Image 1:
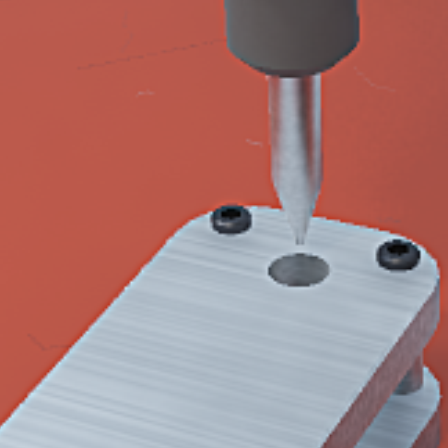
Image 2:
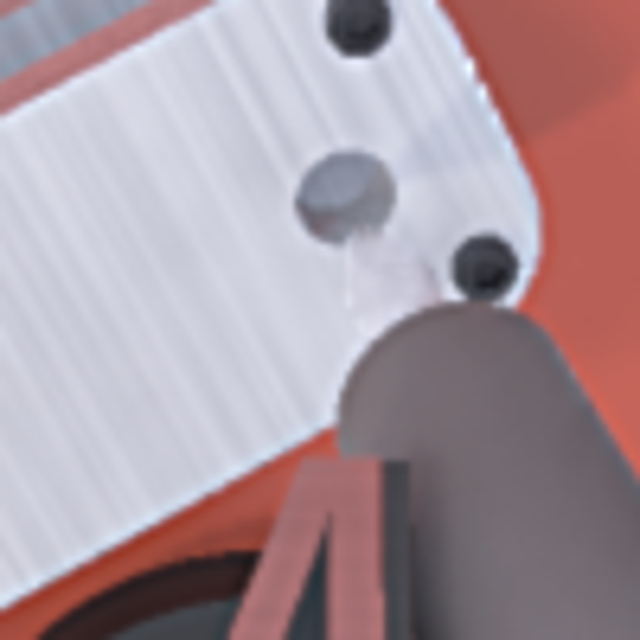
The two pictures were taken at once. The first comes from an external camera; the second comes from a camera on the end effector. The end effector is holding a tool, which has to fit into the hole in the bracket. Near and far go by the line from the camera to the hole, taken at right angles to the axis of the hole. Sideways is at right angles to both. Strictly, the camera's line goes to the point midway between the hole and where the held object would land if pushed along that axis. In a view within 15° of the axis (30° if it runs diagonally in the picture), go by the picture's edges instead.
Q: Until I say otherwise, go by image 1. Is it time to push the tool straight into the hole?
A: Yes. It's lined up and straight, so push it straight in.
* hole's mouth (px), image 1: [299, 270]
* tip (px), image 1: [300, 243]
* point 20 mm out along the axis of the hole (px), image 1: [292, 113]
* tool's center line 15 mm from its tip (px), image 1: [295, 125]
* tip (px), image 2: [358, 226]
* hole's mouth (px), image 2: [346, 198]
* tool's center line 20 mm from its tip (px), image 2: [431, 368]
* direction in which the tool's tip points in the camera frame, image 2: [-0.22, -0.23, 0.95]
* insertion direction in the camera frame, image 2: [-0.22, -0.23, 0.95]
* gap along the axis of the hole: 4 mm
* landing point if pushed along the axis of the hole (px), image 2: [346, 203]
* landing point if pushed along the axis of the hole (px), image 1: [301, 271]
